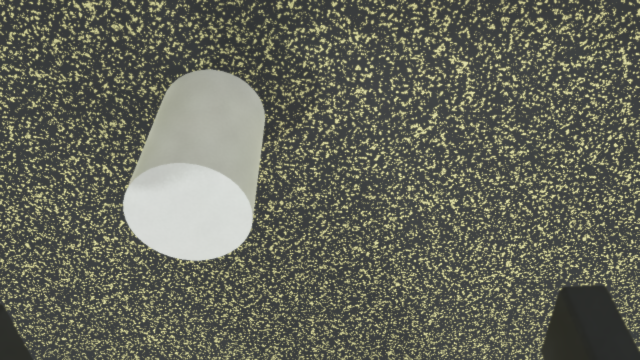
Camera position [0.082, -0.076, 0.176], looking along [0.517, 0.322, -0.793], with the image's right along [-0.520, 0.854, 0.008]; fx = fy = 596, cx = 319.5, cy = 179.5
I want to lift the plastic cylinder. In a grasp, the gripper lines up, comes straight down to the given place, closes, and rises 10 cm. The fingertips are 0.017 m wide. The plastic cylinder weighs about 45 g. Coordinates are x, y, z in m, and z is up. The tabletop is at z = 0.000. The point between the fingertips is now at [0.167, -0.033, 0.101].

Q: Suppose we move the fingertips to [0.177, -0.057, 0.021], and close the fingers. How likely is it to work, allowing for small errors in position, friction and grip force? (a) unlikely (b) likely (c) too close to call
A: c
